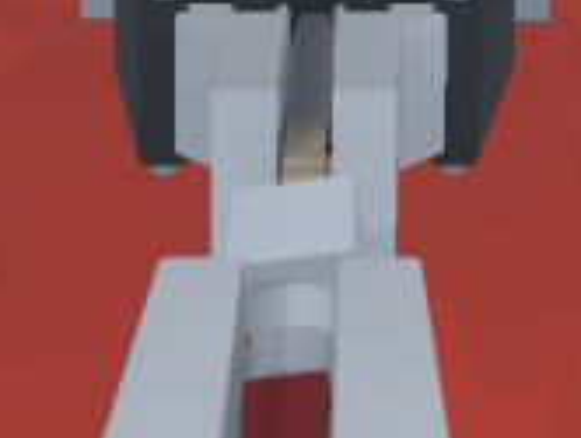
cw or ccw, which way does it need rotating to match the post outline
cw
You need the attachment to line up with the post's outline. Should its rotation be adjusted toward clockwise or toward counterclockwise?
It should be adjusted toward clockwise.
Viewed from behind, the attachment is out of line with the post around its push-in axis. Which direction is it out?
Counterclockwise
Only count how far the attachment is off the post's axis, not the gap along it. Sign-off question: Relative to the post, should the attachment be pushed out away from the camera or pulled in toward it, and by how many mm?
Out away from the camera, 1.9 mm
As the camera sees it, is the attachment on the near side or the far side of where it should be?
the near side
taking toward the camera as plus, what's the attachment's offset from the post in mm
+1.9 mm
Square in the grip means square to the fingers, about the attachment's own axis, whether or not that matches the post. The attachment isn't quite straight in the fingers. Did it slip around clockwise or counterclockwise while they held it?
It slipped around counterclockwise, 9 degrees.
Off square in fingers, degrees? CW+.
-9°
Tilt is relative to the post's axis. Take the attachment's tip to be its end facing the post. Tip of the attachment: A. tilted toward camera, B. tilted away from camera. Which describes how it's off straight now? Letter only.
A
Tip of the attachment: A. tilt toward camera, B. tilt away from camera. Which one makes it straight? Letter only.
B
